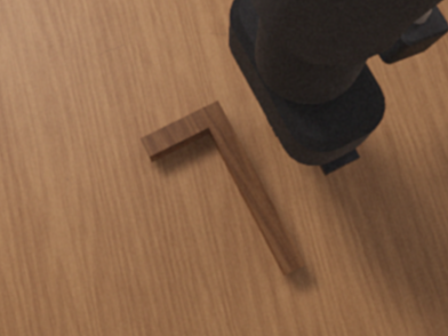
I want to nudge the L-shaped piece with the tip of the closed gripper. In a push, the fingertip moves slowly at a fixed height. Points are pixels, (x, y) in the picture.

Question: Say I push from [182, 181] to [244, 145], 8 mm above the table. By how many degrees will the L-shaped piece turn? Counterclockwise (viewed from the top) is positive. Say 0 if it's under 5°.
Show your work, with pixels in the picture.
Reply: In the picture, it goes mostly right.
The center of mass is at [230, 173].
The push's line passes above the center of mass.
Pushing right, above the center of mass, turns it clockwise.
Answer: -17
